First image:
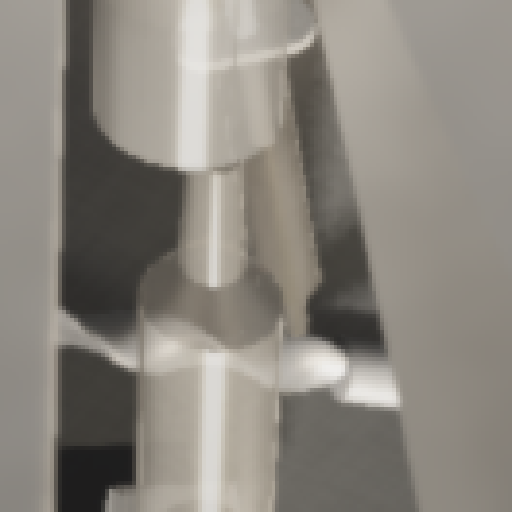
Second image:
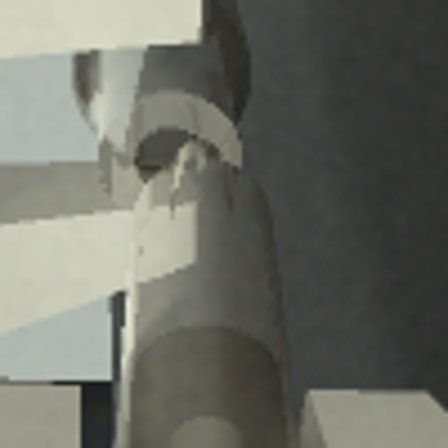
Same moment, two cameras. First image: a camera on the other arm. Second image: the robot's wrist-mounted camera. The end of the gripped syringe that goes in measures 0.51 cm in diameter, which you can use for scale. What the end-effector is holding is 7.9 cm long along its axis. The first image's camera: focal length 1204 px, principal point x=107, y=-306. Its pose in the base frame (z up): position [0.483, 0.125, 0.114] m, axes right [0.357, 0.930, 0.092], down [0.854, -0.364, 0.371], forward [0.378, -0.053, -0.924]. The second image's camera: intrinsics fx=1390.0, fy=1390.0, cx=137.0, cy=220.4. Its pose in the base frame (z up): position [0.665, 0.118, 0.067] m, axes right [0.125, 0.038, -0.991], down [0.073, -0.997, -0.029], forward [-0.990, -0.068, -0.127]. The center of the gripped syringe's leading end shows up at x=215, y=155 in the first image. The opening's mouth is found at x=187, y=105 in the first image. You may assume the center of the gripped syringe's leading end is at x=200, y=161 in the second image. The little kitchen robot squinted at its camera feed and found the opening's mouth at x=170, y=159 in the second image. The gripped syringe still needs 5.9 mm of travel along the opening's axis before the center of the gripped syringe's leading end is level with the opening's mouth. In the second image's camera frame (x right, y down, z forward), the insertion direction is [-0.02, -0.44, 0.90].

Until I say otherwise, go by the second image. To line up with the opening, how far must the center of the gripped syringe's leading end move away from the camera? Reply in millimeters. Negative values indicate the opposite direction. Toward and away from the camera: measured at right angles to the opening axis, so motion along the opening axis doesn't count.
2.0
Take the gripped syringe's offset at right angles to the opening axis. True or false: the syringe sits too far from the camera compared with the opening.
False
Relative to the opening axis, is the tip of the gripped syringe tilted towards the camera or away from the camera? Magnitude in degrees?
1° away
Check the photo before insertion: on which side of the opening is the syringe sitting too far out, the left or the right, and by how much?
The right, 2.6 mm
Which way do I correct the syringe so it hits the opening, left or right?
left
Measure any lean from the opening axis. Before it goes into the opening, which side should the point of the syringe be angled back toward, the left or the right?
It should be angled back toward the left.
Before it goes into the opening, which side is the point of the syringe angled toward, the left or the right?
It's angled toward the right.
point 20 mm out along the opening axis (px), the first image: x=179, y=337
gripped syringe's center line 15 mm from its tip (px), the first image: x=209, y=329
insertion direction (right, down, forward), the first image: [0.01, -0.96, -0.29]
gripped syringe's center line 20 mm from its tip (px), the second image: x=203, y=269
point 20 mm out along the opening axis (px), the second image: x=180, y=261
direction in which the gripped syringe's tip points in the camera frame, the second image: [0.03, -0.43, 0.90]
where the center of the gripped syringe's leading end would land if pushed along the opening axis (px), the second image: x=196, y=135
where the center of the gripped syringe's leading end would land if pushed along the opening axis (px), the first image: x=218, y=84
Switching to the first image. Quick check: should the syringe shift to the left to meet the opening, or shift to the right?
It should shift to the left.
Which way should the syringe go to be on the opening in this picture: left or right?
left
